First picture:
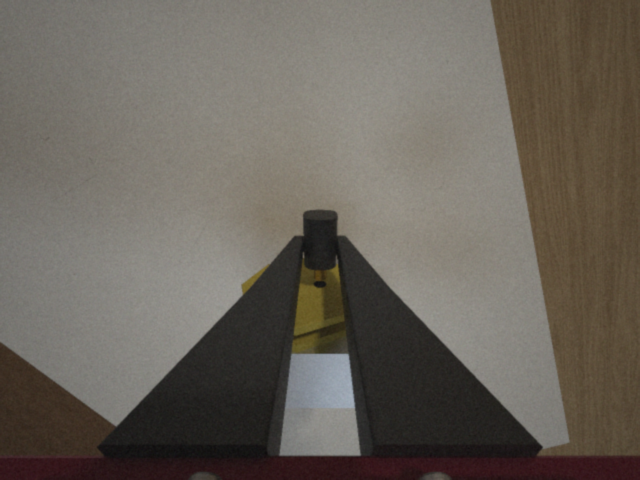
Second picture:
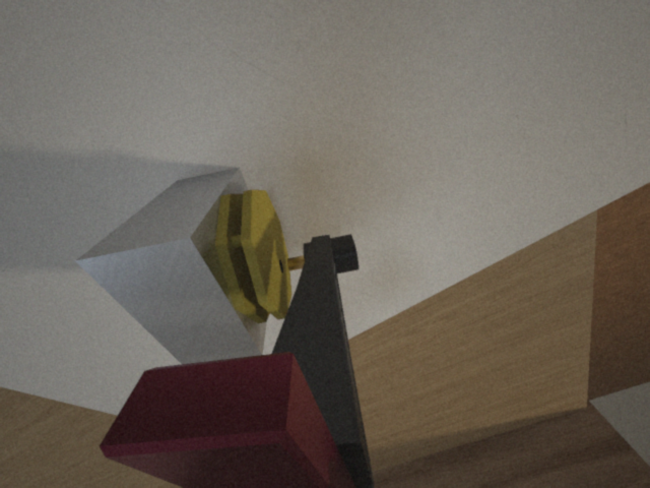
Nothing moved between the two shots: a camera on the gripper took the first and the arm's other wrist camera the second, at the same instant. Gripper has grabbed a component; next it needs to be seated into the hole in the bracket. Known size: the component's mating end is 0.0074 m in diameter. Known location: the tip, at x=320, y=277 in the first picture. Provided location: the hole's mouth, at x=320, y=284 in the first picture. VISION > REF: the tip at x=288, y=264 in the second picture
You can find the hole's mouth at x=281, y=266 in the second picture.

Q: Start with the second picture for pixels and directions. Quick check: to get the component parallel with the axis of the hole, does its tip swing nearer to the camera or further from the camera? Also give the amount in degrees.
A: 0°
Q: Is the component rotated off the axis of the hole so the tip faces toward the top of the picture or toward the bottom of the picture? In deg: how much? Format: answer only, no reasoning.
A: 0°
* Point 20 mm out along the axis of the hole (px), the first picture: x=320, y=253
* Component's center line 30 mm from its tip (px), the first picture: x=320, y=229
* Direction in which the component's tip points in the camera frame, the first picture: [0.00, 0.93, 0.37]
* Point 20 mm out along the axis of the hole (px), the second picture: x=315, y=259
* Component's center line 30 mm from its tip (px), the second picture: x=340, y=254
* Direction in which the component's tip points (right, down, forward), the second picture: [-0.98, 0.20, 0.02]
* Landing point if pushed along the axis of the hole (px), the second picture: x=281, y=266
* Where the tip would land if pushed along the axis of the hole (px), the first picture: x=320, y=283
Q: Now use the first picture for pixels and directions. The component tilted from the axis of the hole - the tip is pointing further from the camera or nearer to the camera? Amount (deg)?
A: 0°
